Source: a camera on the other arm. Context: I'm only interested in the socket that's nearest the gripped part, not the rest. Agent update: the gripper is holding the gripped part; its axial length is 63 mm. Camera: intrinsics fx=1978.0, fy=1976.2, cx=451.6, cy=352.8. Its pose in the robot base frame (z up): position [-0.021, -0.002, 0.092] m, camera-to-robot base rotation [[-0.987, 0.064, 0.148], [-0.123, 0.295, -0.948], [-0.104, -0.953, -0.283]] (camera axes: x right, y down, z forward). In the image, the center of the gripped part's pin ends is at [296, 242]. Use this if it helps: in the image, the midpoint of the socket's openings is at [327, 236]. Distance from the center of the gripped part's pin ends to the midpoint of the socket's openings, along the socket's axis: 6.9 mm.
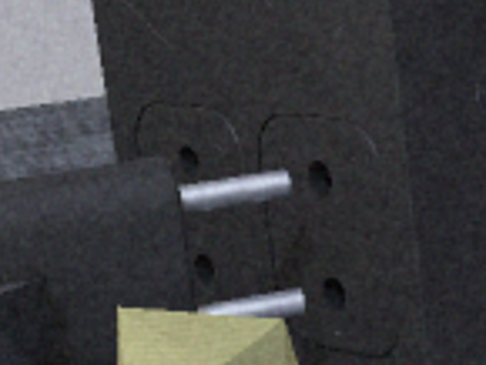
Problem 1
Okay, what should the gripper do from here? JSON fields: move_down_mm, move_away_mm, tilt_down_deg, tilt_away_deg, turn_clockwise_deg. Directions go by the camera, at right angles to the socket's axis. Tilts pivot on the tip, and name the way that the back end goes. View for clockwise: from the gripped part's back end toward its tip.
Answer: {"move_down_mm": 0.5, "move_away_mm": 1.1, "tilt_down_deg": 6, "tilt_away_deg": -21, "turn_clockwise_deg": 0}

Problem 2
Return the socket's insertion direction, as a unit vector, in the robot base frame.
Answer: [-0.64, -0.77, 0.00]

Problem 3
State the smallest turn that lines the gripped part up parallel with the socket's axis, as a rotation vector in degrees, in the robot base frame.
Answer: [0, 0, 22]

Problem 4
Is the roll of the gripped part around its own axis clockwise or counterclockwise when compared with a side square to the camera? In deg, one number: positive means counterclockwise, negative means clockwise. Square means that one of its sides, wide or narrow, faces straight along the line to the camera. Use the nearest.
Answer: -13
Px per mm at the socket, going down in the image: 6.3
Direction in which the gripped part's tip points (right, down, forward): [0.93, -0.19, 0.32]
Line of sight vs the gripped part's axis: 75°
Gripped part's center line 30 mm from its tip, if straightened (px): [136, 290]
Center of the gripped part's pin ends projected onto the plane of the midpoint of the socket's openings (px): [330, 232]
